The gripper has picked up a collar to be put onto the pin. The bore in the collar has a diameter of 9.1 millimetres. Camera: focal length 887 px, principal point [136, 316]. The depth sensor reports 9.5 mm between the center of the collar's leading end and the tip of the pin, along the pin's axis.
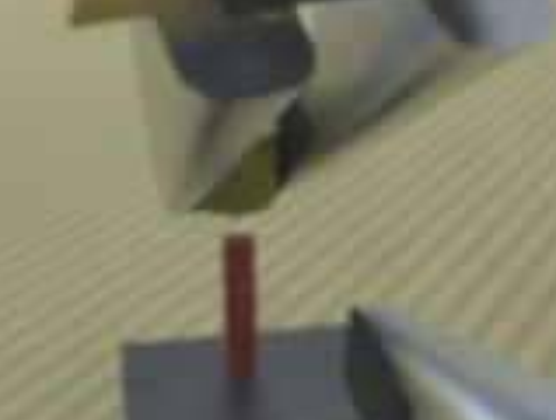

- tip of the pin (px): [238, 238]
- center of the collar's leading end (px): [233, 201]
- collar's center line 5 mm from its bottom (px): [233, 178]
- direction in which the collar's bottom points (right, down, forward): [0.05, 0.89, 0.46]
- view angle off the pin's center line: 66°
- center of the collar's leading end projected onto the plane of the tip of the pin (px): [234, 243]
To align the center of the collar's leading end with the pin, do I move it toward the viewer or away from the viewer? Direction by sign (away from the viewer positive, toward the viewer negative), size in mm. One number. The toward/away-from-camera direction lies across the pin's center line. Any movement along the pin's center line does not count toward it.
2.4
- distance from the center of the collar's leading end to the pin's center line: 2.5 mm
